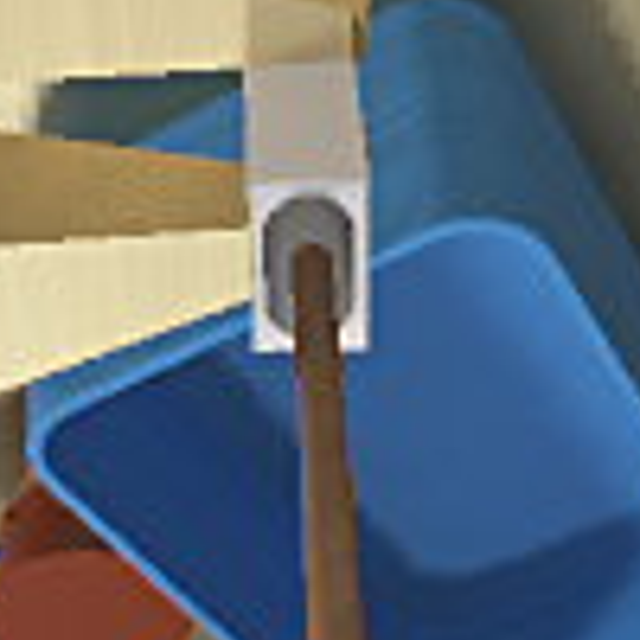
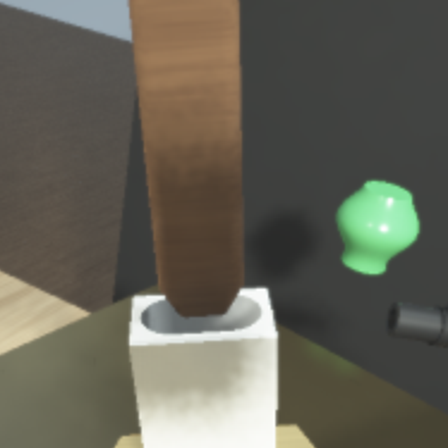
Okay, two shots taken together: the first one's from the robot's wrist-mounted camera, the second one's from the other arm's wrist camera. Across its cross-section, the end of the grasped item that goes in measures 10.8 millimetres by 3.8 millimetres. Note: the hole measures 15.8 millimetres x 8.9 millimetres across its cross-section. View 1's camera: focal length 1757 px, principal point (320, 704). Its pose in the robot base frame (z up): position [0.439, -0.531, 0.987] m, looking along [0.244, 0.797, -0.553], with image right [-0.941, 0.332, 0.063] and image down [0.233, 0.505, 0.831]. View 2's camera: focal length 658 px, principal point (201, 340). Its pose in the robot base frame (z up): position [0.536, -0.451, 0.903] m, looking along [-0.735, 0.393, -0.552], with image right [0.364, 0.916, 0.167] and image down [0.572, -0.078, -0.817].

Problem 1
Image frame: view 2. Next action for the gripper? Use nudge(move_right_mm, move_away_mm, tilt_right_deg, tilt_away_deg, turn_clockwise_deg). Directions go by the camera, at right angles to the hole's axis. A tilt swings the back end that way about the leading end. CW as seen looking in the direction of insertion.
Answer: nudge(-0.3, -0.2, 0, 0, 0)
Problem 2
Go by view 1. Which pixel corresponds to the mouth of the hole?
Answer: (309, 269)
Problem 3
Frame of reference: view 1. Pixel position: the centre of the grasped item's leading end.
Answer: (311, 273)
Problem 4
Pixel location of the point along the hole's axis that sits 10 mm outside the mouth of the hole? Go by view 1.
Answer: (313, 324)
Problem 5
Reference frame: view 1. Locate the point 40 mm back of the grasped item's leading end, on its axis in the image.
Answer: (328, 527)
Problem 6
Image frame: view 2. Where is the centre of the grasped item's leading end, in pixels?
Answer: (203, 311)
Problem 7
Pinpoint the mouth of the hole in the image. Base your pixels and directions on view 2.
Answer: (201, 313)
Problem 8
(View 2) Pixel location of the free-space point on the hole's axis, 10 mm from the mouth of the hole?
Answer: (196, 245)
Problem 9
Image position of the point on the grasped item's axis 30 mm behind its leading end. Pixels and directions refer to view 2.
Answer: (188, 70)
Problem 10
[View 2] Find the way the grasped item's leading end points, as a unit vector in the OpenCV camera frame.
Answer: [0.05, 0.81, 0.59]
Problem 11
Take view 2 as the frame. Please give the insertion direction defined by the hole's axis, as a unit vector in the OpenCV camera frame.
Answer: [0.05, 0.81, 0.58]
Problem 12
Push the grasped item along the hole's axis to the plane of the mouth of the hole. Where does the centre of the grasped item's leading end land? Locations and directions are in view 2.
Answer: (203, 312)
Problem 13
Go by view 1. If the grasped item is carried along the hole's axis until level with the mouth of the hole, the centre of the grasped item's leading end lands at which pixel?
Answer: (311, 272)
